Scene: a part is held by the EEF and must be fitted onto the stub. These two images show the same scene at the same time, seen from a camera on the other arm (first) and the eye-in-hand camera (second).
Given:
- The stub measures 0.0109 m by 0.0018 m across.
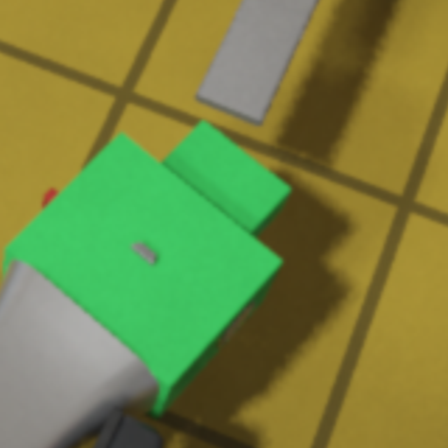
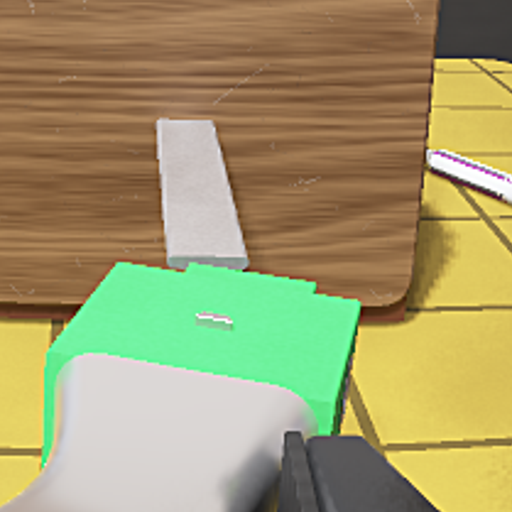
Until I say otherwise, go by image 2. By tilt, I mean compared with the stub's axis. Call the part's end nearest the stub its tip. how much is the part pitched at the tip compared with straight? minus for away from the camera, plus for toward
-4°
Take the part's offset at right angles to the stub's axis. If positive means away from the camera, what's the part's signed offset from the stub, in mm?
+3.6 mm
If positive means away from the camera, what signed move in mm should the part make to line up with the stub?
-3.6 mm
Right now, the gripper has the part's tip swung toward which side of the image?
Right
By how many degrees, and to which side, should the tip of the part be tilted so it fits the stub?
16° to the left
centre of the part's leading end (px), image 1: x=243, y=164
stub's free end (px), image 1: x=228, y=111
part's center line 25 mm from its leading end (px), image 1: x=135, y=278
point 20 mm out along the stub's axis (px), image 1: x=176, y=218
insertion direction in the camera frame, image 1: [0.42, -0.79, 0.45]
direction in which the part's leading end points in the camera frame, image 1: [0.66, -0.64, 0.38]
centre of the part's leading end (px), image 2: x=250, y=299
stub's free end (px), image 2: x=208, y=262
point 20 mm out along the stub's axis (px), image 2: x=219, y=329
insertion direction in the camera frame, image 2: [-0.02, -0.26, 0.97]
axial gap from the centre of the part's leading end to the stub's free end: 6.1 mm
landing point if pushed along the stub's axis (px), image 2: x=245, y=280
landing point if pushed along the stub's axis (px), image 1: x=257, y=132
